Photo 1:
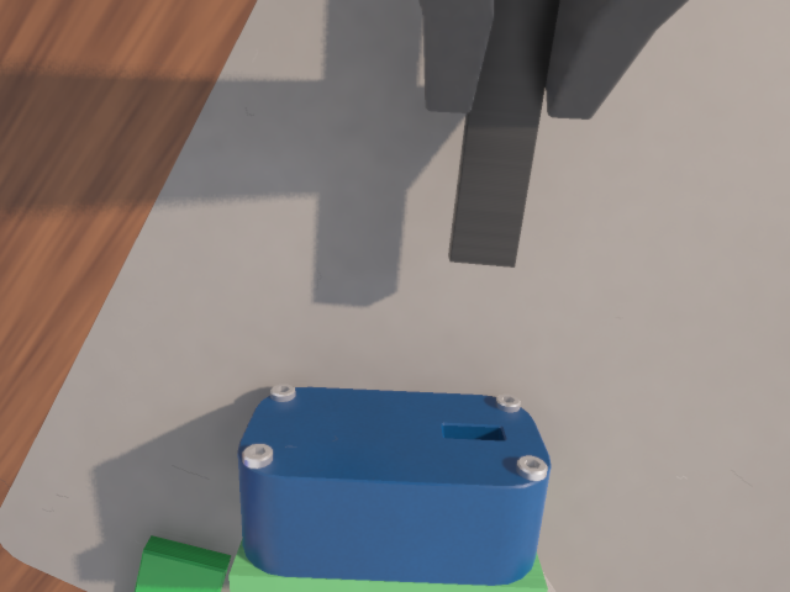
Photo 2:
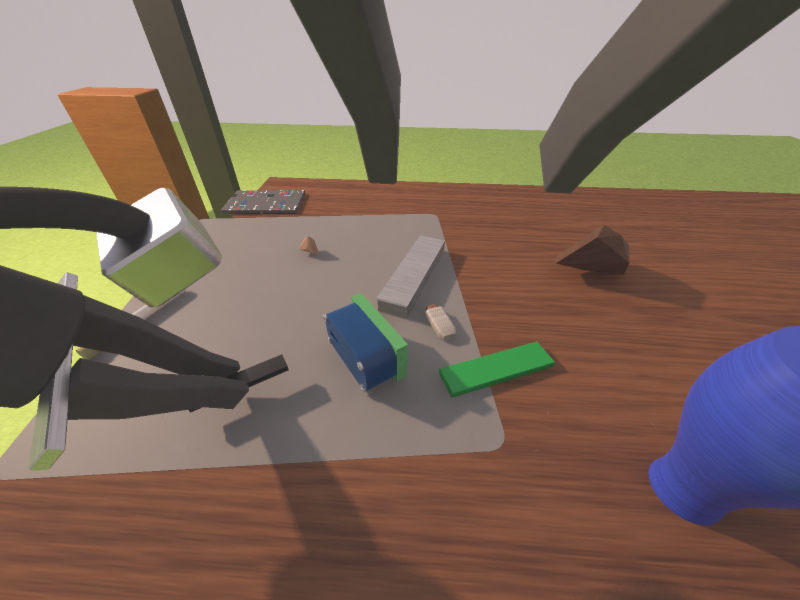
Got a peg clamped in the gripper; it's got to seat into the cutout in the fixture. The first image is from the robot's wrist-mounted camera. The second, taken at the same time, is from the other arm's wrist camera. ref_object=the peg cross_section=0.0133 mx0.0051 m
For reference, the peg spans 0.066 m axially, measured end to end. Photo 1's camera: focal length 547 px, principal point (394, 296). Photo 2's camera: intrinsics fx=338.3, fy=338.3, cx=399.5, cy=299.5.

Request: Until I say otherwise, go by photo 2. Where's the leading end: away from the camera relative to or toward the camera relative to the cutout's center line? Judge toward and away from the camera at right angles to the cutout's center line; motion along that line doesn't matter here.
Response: toward

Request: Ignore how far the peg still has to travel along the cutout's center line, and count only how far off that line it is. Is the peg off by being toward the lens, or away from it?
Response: Toward the lens, 1.7 mm.

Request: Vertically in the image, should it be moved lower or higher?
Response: Higher

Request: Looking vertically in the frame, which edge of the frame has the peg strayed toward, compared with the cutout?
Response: The bottom edge

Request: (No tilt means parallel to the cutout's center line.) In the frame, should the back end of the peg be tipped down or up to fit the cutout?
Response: down
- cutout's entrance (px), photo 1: (473, 431)
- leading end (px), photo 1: (480, 261)
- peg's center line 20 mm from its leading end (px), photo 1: (495, 162)
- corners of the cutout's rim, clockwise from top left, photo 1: (442, 423), (501, 426), (505, 440), (444, 437)
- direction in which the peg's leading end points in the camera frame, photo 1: [-0.09, 0.94, 0.33]
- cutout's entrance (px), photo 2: (334, 337)
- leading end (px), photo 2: (285, 362)
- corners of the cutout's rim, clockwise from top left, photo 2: (330, 329), (337, 340), (338, 345), (331, 334)
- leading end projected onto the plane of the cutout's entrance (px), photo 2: (335, 339)
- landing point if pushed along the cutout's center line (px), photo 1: (463, 431)

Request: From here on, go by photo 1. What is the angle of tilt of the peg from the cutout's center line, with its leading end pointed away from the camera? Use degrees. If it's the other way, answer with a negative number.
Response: -1
